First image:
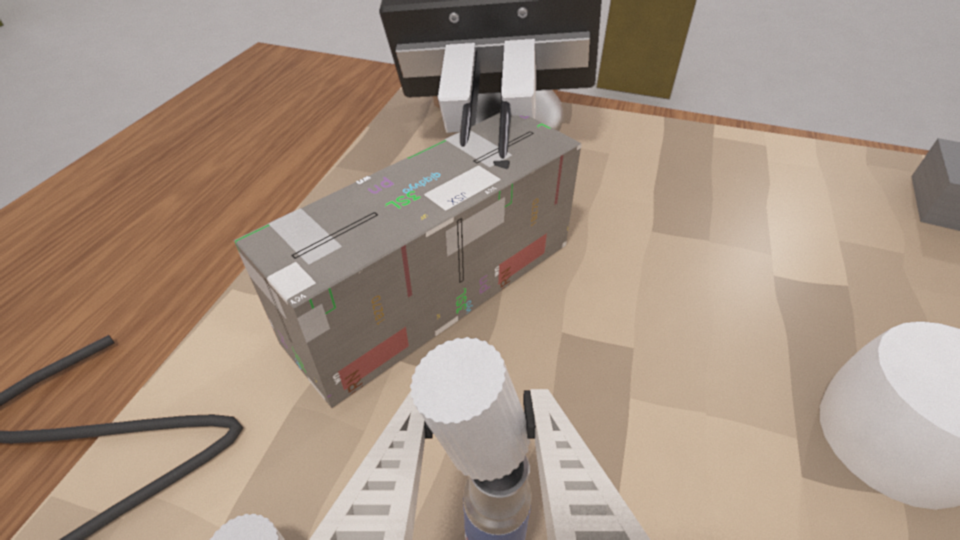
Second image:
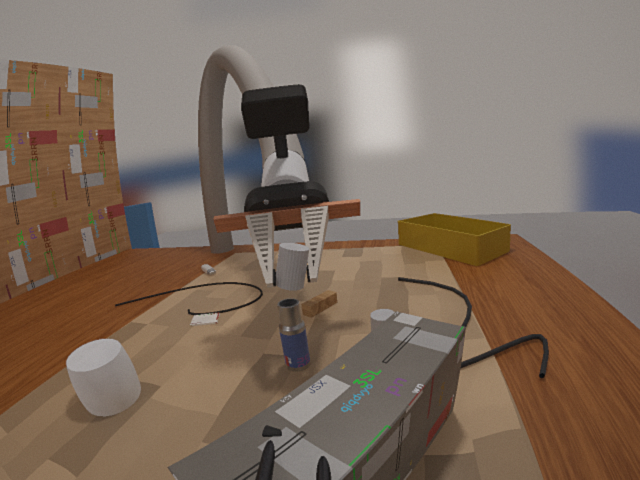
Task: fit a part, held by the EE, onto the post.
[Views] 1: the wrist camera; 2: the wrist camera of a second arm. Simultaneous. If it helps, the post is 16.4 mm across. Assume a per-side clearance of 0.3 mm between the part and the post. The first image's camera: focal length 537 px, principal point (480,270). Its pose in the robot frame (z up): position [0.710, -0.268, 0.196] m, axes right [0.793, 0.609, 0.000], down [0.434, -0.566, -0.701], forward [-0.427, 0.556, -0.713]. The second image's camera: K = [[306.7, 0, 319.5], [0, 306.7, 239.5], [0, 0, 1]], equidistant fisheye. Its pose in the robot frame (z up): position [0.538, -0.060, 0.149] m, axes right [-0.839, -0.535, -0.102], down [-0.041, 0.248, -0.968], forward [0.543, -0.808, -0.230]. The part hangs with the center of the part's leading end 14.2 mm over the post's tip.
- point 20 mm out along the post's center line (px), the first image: (501,429)
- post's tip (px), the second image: (288,302)
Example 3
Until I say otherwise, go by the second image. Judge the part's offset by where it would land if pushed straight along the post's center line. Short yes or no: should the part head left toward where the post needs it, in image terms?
Yes
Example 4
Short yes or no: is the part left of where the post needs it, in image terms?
No
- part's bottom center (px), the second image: (289,284)
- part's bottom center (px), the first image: (489,439)
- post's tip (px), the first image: (499,466)
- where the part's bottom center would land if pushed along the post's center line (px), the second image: (291,302)
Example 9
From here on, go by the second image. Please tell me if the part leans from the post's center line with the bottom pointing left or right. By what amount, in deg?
15 degrees left
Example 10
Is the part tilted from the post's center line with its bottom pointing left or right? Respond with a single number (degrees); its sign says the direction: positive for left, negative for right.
15
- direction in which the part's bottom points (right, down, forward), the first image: [0.25, 0.68, 0.69]
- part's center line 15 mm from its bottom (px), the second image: (291,265)
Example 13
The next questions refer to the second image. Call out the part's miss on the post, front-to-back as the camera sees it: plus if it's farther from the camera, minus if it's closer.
-0.7 mm
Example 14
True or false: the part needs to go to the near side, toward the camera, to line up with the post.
False
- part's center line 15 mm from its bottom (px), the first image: (473,409)
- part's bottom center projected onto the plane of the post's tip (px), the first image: (488,464)
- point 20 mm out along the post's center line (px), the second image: (284,277)
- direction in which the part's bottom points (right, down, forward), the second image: [-0.15, 0.97, 0.20]
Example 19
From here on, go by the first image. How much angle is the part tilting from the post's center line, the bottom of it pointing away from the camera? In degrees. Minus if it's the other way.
1
